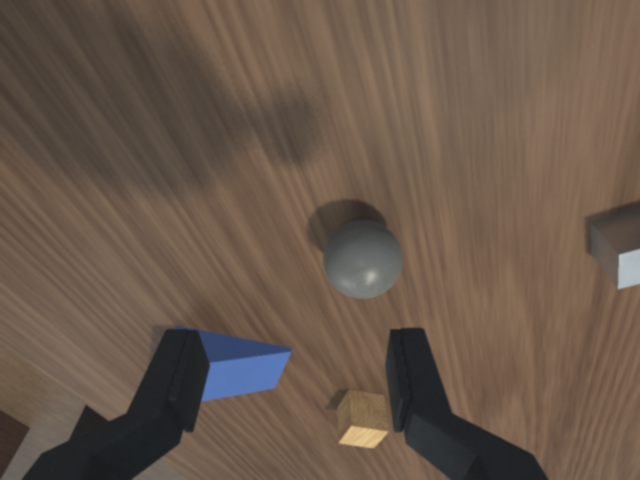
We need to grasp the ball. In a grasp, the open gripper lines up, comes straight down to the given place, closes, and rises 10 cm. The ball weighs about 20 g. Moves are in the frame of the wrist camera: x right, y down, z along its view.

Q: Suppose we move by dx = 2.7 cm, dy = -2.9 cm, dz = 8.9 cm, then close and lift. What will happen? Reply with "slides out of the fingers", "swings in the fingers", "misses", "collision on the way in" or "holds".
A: holds

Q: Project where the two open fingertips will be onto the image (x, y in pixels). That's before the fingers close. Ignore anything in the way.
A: [305, 247] and [410, 246]

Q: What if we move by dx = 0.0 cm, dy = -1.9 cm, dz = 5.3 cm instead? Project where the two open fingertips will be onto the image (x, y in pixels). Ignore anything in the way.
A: [240, 270] and [366, 269]

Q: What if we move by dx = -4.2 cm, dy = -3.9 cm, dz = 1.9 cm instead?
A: [101, 221] and [257, 219]
